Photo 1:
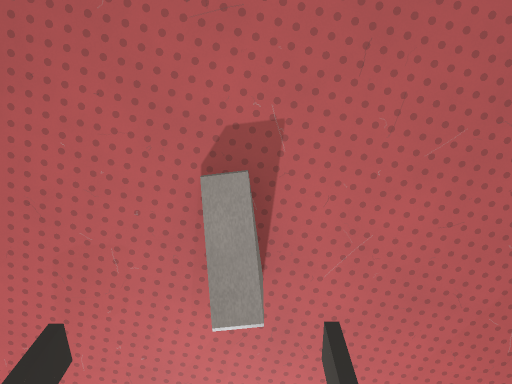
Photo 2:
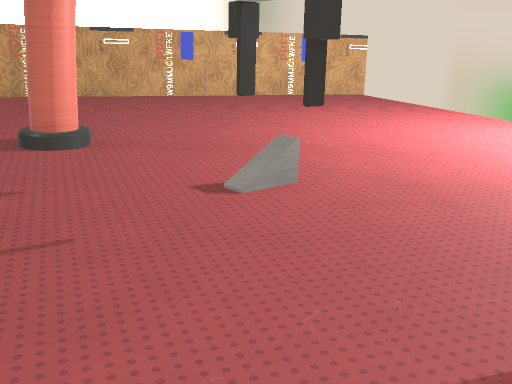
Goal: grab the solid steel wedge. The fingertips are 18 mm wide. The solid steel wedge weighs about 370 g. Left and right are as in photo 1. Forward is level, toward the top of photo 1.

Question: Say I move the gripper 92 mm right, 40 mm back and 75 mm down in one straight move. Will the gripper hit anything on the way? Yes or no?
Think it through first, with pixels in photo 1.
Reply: Path of the gripper's tip: (195, 339) to (364, 302)
Height above the table: 82 mm to 7 mm
After 69 mm, a finger hits the solid steel wedge at (211, 318).
Answer: Yes

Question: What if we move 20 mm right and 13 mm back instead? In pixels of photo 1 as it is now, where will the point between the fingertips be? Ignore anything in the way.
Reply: (247, 365)

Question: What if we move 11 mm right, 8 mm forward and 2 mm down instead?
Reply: (223, 319)

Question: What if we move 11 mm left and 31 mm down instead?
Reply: (183, 290)

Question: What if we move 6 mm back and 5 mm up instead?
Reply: (194, 362)
